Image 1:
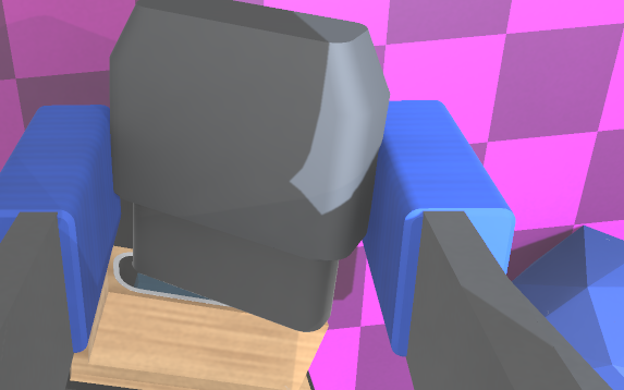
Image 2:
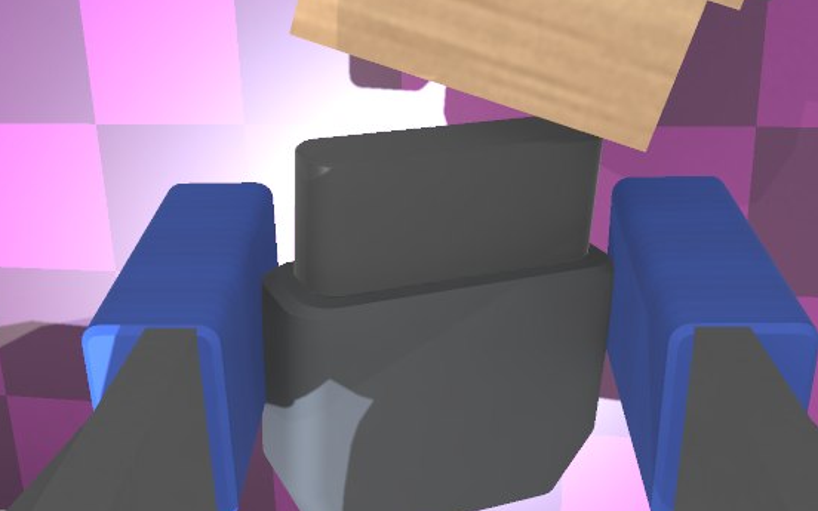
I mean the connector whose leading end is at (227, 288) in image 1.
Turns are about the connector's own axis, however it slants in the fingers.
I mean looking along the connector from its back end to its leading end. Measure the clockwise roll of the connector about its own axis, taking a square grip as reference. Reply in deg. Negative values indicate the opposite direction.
+27

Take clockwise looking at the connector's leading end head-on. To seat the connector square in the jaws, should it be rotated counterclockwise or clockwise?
clockwise

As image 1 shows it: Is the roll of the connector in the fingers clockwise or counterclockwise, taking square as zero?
clockwise

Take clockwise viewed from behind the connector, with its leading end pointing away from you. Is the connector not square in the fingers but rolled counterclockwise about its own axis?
no
